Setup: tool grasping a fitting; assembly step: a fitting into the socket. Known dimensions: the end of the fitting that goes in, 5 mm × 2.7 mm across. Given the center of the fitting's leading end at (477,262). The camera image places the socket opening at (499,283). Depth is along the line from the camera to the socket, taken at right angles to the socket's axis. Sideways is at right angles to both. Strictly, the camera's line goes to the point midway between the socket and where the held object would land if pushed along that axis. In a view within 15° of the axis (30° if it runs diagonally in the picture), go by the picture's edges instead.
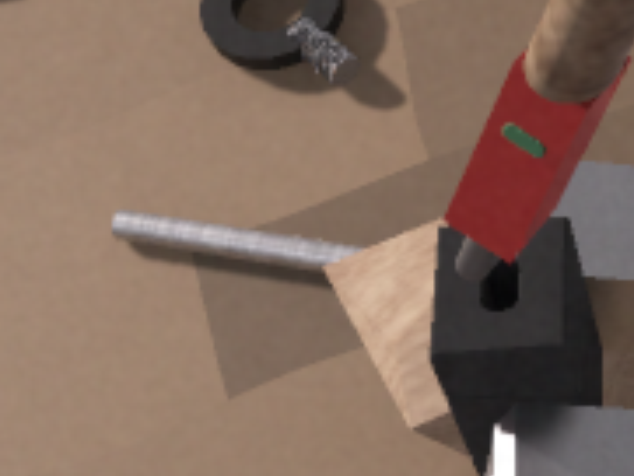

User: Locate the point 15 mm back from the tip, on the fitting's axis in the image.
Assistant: (538,134)
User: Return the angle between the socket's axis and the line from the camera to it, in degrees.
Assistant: 35.4
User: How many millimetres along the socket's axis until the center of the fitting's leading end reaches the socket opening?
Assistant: 10.5 mm
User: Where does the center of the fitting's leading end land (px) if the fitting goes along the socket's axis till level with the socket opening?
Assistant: (501,332)
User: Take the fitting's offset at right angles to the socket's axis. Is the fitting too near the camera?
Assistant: Yes
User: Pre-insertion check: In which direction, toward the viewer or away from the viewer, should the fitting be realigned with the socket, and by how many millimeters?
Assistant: Away from the viewer, 4.8 mm
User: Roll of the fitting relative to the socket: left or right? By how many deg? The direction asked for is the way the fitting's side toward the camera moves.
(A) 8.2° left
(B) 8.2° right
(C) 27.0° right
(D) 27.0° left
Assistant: D
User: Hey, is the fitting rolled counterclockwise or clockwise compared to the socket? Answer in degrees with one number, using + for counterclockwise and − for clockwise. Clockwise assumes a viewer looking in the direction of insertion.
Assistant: -27.0
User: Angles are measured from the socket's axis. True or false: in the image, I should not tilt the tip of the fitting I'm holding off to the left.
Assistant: True
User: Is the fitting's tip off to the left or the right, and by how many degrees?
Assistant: The left, 29.2°
